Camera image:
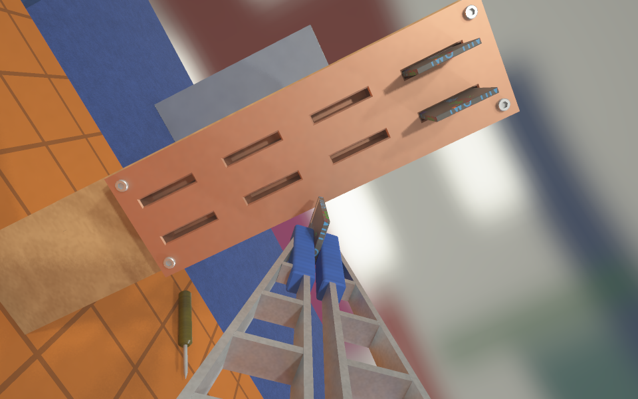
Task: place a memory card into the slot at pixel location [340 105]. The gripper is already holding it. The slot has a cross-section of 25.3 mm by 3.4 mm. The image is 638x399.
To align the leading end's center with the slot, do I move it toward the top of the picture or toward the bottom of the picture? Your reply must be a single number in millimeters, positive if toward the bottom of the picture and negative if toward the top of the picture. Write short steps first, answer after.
Leading end at (311, 223), slot at (340, 105)
Gap along the axis ≈ 7.8 mm
Pushed straight in, it lands at (311, 218)
Its miss has a component of 112.0 px toward the bottom of the picture
Scale that way ≈ 2.38 px/mm
Offset = 112.0 / 2.38 = 47.1 mm
So: -47.1
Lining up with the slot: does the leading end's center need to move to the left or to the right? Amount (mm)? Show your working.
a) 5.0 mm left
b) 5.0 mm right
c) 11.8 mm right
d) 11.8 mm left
Leading end at (311, 223), slot at (340, 105)
Gap along the axis ≈ 7.8 mm
Pushed straight in, it lands at (311, 218)
Its miss has a component of 28.2 px to the left
Scale that way ≈ 2.4 px/mm
Offset = 28.2 / 2.4 = 11.8 mm
So: c
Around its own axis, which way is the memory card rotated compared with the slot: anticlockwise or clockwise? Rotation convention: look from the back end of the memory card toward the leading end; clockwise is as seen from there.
anticlockwise
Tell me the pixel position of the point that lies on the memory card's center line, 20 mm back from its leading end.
(314, 240)
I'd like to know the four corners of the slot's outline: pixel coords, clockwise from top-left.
(310, 115), (367, 87), (370, 95), (314, 123)
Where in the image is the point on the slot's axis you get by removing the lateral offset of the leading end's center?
(342, 106)
